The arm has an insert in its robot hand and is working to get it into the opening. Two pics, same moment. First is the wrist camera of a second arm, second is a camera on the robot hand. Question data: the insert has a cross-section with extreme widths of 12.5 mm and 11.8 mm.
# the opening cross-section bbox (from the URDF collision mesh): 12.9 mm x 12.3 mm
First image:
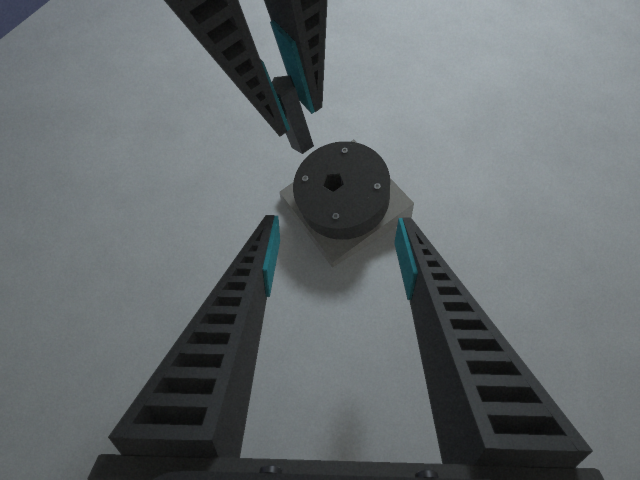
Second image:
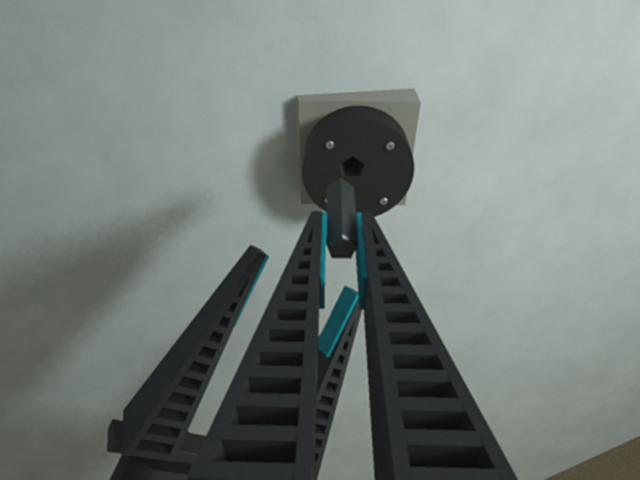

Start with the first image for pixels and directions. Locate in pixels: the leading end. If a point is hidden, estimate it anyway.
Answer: (303, 144)
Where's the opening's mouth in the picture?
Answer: (333, 182)
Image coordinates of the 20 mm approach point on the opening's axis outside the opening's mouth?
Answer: (328, 165)
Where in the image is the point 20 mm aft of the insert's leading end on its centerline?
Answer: (294, 121)
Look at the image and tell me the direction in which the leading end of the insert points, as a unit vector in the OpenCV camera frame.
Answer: [0.17, 0.33, 0.93]
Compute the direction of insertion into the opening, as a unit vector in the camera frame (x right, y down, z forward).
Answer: [0.17, 0.33, 0.93]
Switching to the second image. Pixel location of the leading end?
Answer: (340, 189)
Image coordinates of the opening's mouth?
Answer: (352, 167)
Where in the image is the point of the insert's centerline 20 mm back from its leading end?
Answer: (340, 213)
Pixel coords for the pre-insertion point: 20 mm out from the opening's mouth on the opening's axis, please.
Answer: (353, 186)
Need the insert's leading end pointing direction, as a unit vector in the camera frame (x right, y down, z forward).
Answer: [0.02, -0.60, 0.80]
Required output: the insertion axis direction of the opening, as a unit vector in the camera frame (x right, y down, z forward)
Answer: [0.02, -0.60, 0.80]
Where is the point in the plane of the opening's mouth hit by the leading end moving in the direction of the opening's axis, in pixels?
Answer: (339, 152)
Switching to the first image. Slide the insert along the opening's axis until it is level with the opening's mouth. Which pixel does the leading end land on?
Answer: (315, 179)
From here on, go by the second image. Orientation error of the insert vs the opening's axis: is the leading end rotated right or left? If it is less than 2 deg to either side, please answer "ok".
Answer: ok
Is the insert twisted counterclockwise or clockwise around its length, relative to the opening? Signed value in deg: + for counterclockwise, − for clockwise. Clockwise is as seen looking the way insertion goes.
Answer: 0
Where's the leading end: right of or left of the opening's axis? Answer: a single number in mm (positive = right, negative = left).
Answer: -6.6
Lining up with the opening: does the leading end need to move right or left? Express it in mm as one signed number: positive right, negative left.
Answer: 6.6
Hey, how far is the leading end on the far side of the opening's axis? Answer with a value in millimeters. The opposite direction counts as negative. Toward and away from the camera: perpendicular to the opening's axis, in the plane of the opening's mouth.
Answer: -9.6
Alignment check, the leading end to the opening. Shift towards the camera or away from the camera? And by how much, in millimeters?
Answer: 9.6 mm away
